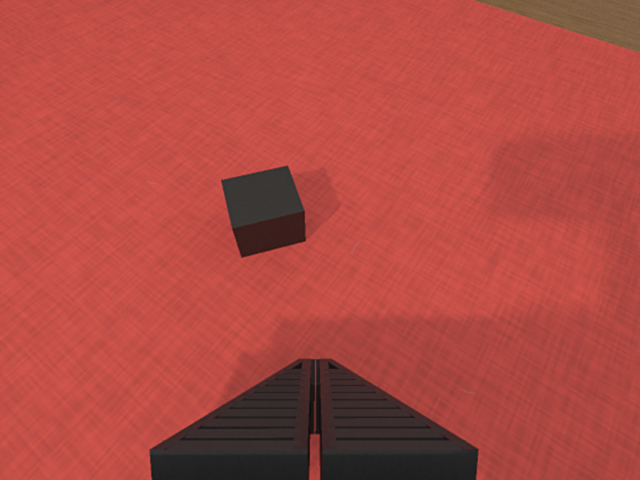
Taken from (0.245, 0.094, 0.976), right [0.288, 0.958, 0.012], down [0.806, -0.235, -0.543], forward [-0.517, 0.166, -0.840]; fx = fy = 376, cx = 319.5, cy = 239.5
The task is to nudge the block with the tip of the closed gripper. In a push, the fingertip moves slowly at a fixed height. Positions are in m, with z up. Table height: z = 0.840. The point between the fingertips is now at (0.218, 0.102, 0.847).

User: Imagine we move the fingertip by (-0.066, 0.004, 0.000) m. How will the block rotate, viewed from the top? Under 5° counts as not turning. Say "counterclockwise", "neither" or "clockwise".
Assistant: counterclockwise
